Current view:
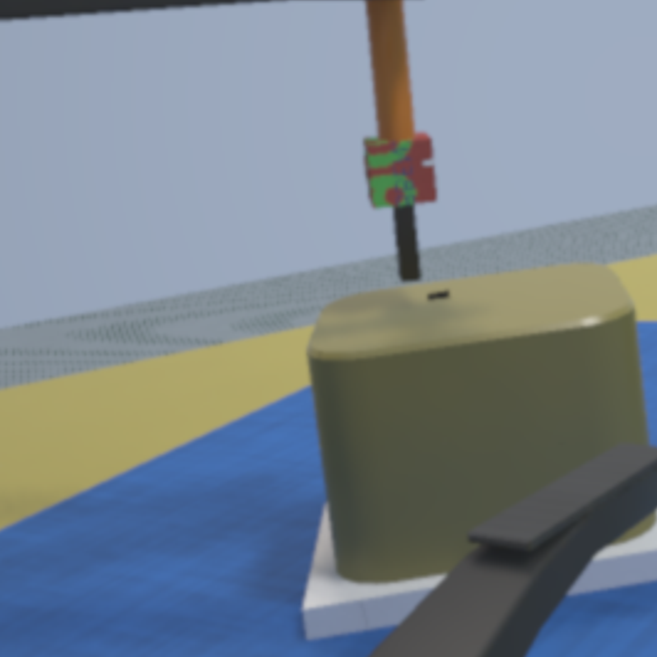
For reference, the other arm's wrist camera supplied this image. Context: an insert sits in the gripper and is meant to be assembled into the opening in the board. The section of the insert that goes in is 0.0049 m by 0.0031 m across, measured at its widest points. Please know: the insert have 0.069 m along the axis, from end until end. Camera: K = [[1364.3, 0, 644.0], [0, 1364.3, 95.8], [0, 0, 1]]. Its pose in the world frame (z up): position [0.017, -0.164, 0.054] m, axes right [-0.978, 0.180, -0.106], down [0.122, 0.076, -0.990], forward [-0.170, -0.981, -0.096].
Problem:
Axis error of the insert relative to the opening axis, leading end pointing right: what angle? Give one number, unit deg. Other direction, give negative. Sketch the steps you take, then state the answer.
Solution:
Leading end at (409, 279)
30 mm back along its center line: (391, 84)
If it were straight, that would be at (385, 84)
The difference has a component of 6.4 px right
At about 6.74 px/mm, that's 6.4 / 6.74 = 0.9 mm
Its top leans asin(0.9 / 30) = 2° that way, so its leading end points left
Answer: -2
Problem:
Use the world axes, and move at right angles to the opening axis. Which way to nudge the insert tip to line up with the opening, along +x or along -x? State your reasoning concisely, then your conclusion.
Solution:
Move right ≈ 4.0 mm, along [-1.00, 0.00, 0.00]
Move to the far side ≈ 3.6 mm, along [0.00, -1.00, 0.00]
x: 4.0 × -1.0 + 3.6 × 0.0 = -4.0 mm
Answer: -x
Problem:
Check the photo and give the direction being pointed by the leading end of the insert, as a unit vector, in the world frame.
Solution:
[0.03, 0.00, -1.00]
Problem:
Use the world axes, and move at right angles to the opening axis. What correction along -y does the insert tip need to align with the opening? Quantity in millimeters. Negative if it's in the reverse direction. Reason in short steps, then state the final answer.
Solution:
Move right ≈ 4.0 mm, along [-1.00, 0.00, 0.00]
Move to the far side ≈ 3.6 mm, along [0.00, -1.00, 0.00]
y: 4.0 × 0.0 + 3.6 × -1.0 = -3.6 mm
Answer: 3.6
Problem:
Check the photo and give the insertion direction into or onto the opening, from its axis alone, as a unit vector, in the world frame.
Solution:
[0.00, 0.00, -1.00]
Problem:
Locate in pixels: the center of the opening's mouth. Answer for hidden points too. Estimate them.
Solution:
(438, 295)
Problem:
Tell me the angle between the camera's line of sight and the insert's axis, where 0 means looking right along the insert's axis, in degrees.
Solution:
78 deg
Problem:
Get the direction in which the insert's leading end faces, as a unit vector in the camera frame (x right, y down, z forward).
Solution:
[0.08, 0.99, 0.09]
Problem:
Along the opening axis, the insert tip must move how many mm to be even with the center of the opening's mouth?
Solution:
4.0 mm
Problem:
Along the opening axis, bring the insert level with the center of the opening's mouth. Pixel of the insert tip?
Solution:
(413, 304)
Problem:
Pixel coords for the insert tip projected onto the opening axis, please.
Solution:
(435, 270)
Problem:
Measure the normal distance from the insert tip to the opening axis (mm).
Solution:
5.4 mm
